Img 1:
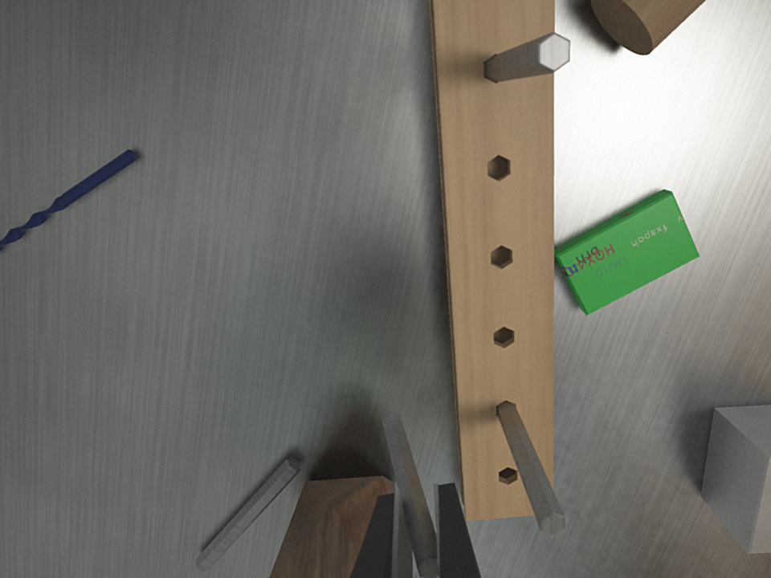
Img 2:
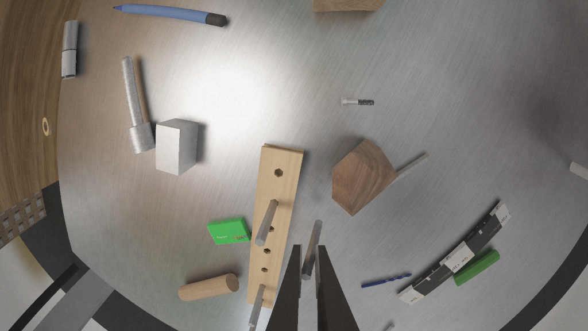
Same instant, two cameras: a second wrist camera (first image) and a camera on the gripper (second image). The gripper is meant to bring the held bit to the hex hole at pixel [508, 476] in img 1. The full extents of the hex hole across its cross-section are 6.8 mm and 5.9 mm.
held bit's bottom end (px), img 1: [391, 419]
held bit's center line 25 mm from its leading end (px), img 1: [406, 473]
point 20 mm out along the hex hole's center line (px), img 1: [524, 522]
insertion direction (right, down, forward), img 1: [-0.01, -0.33, 0.95]
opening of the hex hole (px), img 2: [278, 172]
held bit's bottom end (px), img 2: [318, 222]
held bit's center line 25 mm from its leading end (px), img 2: [313, 243]
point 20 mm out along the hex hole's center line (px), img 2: [273, 184]
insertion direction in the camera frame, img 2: [0.10, -0.33, 0.94]
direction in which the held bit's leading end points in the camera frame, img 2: [0.22, -0.31, 0.93]
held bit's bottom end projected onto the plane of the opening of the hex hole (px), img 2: [318, 217]
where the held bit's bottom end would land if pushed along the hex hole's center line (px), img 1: [391, 406]

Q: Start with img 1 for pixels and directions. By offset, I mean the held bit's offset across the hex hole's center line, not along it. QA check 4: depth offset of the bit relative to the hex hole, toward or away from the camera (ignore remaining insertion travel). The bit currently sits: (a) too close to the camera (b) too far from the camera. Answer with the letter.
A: a

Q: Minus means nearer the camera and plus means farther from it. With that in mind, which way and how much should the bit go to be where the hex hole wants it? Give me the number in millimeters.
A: +32.4 mm

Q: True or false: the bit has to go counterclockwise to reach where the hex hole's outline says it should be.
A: False.

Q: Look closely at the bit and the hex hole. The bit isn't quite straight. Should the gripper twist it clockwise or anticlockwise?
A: clockwise

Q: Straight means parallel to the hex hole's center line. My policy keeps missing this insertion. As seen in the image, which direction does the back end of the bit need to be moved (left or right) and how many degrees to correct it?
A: Left, 7 degrees

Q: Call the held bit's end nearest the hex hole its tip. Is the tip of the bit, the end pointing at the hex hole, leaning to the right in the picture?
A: No
